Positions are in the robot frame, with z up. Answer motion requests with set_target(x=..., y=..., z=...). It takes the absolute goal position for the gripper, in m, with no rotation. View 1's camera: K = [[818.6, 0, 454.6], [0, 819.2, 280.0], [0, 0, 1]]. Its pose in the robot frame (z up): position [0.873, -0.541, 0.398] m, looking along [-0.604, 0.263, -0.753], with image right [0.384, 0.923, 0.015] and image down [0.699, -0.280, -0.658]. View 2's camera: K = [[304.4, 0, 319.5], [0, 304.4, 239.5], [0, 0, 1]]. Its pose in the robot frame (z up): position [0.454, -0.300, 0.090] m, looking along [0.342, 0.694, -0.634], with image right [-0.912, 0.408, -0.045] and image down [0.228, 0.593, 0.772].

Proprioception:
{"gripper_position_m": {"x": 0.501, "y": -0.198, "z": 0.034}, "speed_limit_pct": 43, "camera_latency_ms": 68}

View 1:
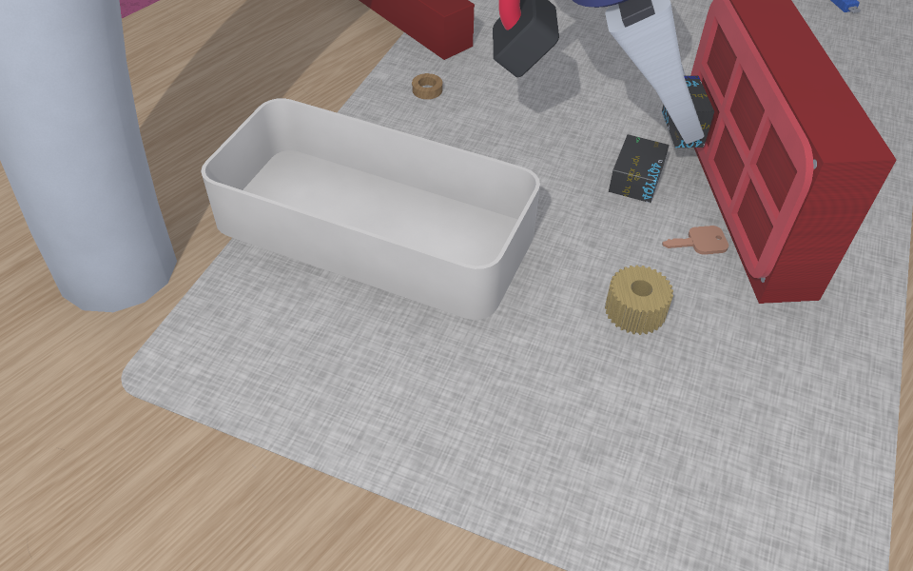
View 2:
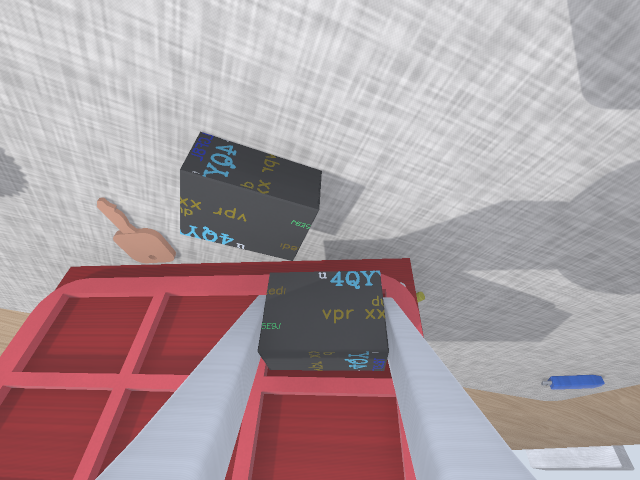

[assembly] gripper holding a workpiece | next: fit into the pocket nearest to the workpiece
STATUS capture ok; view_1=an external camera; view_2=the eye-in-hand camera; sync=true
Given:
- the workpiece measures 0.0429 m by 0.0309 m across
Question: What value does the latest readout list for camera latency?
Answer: 68 ms
